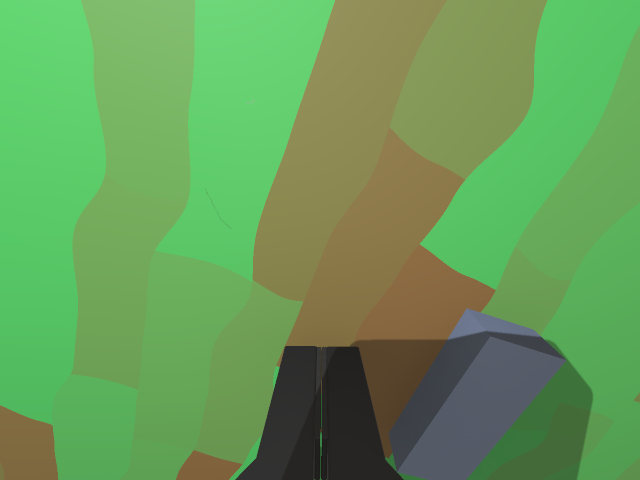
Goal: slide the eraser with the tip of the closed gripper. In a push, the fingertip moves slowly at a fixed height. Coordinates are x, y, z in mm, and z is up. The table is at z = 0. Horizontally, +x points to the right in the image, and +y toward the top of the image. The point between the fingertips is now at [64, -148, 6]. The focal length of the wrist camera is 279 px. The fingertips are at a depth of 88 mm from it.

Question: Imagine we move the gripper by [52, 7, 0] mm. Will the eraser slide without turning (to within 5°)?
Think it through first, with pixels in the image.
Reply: The push goes from [321, 365] to [492, 350].
In the image, it goes mostly right.
The center of mass is at [463, 402].
The push's line passes above the center of mass.
Pushing right, above the center of mass, turns it clockwise.
Answer: No.
